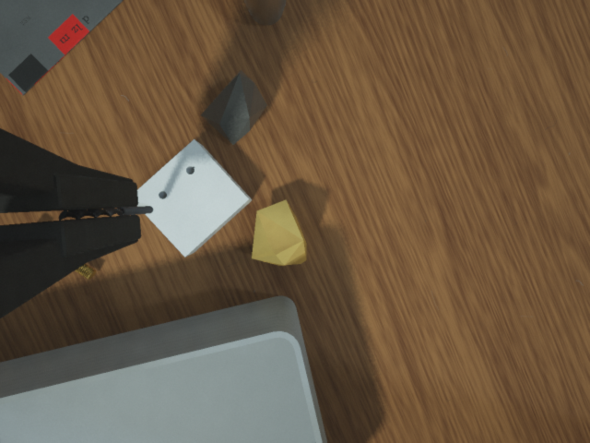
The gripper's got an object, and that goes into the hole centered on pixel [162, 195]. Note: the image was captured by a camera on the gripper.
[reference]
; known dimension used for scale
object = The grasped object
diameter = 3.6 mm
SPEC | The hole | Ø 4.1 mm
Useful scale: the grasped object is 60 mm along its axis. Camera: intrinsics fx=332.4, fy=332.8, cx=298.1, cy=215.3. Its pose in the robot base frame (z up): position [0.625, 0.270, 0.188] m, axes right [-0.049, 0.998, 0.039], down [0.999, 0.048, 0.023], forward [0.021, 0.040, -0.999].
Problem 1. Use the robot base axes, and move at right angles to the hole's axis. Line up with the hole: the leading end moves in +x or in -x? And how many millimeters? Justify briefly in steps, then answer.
Move down in the image ≈ -7.5 mm, along [1.00, 0.00, 0.00]
Move away from the camera ≈ -2.3 mm, along [0.00, -1.00, 0.00]
x: -7.5 × 1.0 + -2.3 × 0.0 = -7.5 mm
Answer: -x, 7.5 mm
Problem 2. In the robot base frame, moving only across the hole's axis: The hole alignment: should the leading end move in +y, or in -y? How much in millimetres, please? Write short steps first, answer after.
Move down in the image ≈ -7.5 mm, along [1.00, 0.00, 0.00]
Move away from the camera ≈ -2.3 mm, along [0.00, -1.00, 0.00]
y: -7.5 × 0.0 + -2.3 × -1.0 = 2.3 mm
Answer: +y, 2.3 mm
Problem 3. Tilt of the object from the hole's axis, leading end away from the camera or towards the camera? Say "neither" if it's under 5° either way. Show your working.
Leading end at (149, 209)
50 mm back along its center line: (83, 213)
If it were straight, that would be at (87, 210)
The difference has a component of 4.2 px away from the camera
At about 3.13 px/mm, that's 4.2 / 3.13 = 1.3 mm
Its tail end leans asin(1.3 / 50) = 1° that way, so its leading end points towards the camera
Answer: neither
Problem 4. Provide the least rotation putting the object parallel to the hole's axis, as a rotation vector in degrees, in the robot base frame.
[-2, -1, 0]
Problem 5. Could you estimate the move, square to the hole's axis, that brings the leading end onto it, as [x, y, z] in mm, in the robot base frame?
[-7.5, 2.3, 0.0]
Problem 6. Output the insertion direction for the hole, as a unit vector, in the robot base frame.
[0.00, 0.00, -1.00]
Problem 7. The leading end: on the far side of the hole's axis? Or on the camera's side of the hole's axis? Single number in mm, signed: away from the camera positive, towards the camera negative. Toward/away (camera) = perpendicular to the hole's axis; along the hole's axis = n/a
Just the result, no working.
2.3
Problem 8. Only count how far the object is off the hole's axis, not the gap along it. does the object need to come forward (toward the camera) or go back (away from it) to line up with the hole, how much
forward, 2.3 mm
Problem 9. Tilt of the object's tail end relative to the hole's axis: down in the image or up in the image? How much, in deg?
Down, 1°
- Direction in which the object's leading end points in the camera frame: [-0.01, -0.04, 1.00]
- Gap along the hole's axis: 9.4 mm
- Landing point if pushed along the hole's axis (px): (157, 209)
